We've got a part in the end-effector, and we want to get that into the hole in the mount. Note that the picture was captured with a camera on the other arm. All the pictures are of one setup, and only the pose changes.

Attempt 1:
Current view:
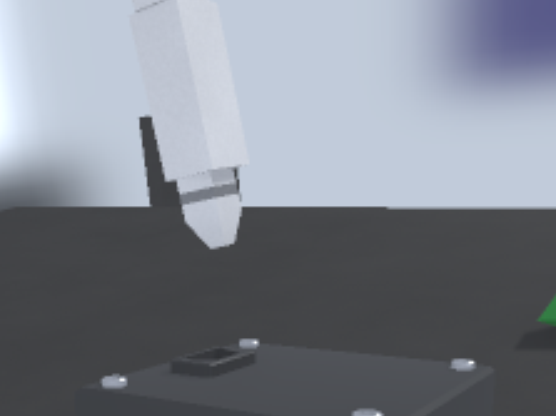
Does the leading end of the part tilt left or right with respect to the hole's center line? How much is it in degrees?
Right, 12 degrees
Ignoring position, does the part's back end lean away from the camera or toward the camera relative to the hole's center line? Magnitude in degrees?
Away, 1 degree
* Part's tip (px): (224, 245)
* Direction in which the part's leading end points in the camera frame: [0.21, 0.95, 0.22]

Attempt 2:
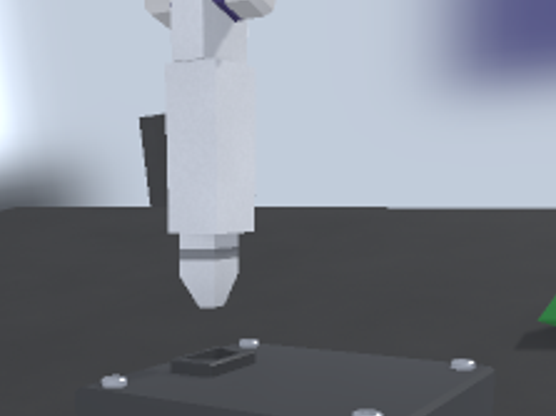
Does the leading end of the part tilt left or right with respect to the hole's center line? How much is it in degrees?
0 degrees
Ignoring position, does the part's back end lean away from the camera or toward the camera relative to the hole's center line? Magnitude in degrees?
0 degrees
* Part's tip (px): (213, 305)
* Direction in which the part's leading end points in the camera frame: [0.01, 0.97, 0.24]

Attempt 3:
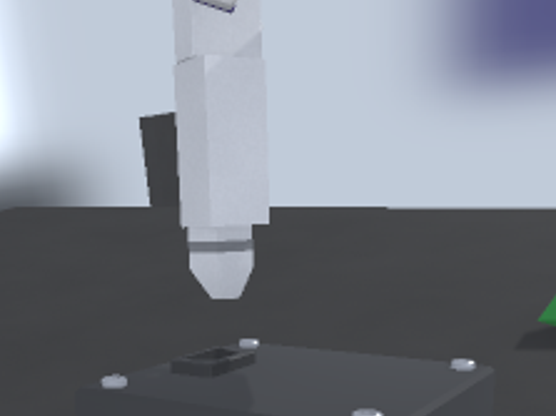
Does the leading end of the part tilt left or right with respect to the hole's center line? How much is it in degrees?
Right, 2 degrees
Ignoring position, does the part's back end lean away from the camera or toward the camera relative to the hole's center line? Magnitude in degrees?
Away, 1 degree
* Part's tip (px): (228, 298)
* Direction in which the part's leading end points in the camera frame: [0.04, 0.97, 0.22]

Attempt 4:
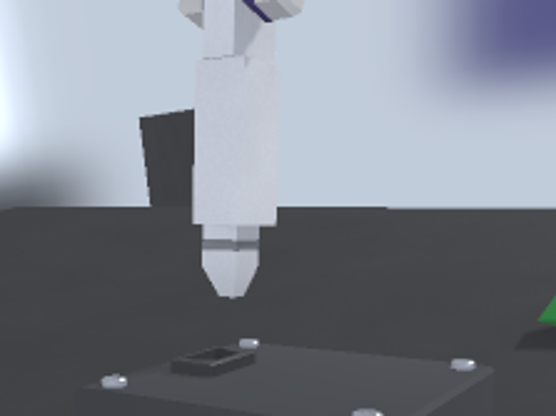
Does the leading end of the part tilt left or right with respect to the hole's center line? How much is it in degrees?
Left, 2 degrees
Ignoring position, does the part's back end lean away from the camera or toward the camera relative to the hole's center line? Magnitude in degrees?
Away, 1 degree
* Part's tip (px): (233, 296)
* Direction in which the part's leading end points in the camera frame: [-0.03, 0.98, 0.22]

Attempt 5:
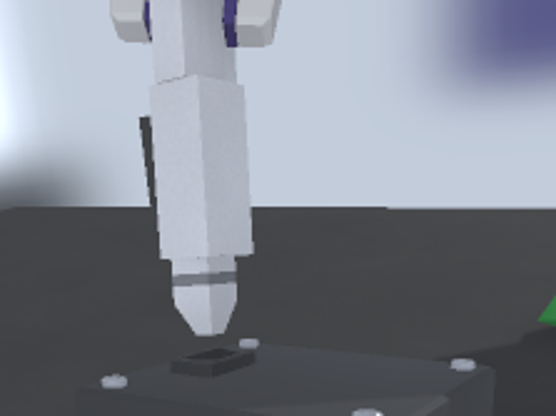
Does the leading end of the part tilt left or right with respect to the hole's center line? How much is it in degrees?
Right, 3 degrees
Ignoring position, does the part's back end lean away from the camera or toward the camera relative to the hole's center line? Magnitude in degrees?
Away, 4 degrees
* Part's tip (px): (212, 334)
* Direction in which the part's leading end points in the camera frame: [0.06, 0.98, 0.17]

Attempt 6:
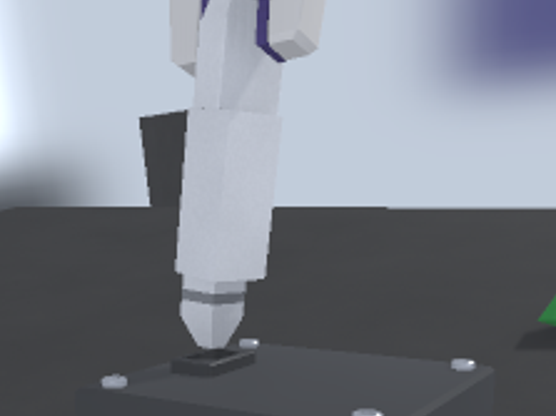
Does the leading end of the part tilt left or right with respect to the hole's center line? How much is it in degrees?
Left, 6 degrees
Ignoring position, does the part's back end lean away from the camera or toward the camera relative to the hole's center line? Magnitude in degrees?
Toward, 4 degrees
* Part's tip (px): (213, 346)
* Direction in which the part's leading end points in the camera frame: [-0.10, 0.95, 0.31]

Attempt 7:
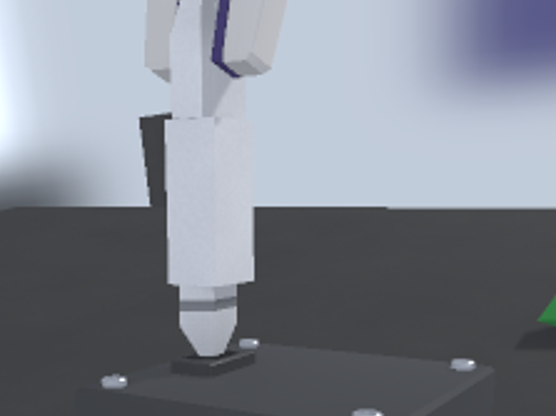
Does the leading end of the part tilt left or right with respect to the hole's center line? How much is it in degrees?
0 degrees
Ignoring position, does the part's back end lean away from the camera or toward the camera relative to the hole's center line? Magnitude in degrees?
0 degrees
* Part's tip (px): (213, 353)
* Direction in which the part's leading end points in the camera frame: [0.01, 0.97, 0.24]
